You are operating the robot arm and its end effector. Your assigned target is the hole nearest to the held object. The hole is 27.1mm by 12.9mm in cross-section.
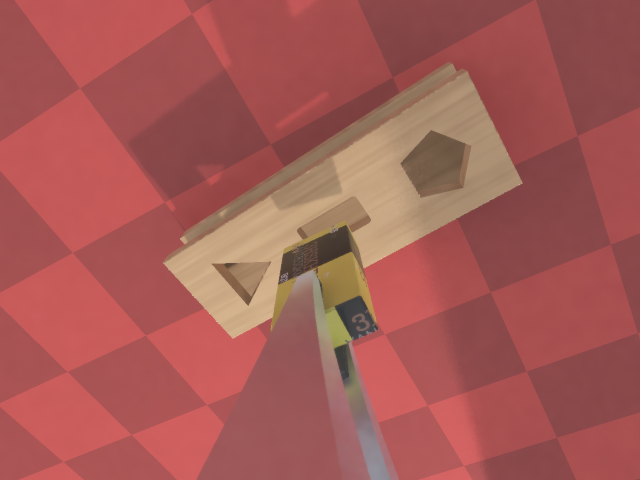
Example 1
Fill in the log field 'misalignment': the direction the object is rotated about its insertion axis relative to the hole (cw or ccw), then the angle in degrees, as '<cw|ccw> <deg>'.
cw 7
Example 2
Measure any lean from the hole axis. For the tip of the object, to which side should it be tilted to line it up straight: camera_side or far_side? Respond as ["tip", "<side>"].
["tip", "camera_side"]
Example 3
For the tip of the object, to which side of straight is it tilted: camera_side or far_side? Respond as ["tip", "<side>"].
["tip", "far_side"]
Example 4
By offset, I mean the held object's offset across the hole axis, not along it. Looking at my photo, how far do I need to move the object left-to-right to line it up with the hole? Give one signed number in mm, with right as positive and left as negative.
+4.4 mm
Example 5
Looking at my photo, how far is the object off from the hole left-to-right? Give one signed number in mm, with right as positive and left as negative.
-4.4 mm
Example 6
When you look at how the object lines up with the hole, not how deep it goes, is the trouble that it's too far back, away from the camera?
Yes
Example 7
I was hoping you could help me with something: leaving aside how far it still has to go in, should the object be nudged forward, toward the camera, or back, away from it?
forward
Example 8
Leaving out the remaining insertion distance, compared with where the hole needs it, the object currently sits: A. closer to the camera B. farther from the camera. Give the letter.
B
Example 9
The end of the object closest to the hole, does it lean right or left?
It leans left.
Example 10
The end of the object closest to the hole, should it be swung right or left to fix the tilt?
It should be swung right.
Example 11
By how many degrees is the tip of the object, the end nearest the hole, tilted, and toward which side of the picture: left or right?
3° to the left
